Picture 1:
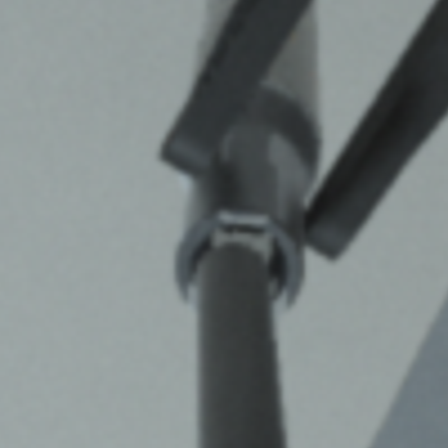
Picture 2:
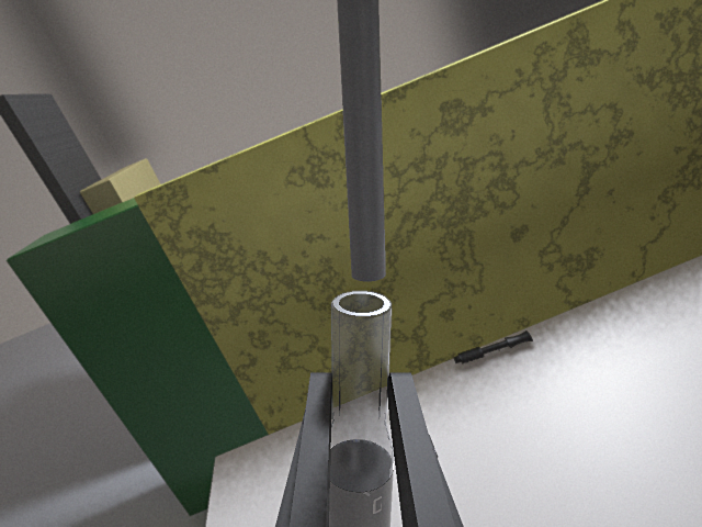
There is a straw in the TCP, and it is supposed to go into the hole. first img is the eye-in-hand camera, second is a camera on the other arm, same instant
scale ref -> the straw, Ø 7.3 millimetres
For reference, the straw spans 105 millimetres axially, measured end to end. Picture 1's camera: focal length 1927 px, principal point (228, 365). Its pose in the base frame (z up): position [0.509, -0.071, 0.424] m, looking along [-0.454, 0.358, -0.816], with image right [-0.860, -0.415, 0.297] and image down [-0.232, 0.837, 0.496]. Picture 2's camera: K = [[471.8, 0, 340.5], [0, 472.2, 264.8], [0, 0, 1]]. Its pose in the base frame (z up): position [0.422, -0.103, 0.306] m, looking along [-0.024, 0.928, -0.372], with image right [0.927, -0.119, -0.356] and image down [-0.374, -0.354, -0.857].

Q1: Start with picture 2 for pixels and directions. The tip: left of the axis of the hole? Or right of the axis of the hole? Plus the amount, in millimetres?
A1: right, 1.4 mm

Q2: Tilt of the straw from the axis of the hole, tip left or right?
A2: right

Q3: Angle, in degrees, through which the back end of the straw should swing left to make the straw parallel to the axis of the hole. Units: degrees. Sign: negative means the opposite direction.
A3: -3

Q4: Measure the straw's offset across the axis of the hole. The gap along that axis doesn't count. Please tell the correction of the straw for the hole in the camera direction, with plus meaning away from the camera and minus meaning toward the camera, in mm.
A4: +1.4 mm

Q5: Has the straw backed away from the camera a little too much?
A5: No
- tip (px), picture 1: (232, 276)
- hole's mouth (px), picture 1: (239, 270)
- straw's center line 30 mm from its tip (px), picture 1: (239, 407)
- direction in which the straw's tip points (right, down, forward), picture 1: [-0.02, -0.41, 0.91]
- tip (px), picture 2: (368, 274)
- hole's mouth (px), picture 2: (361, 302)
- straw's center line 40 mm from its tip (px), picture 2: (360, 73)
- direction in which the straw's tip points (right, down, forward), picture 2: [0.06, 0.93, 0.35]
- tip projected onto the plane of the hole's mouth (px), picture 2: (367, 305)
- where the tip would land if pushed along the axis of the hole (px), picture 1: (235, 252)

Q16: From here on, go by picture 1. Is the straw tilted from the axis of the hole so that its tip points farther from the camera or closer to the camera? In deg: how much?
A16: closer, 2°
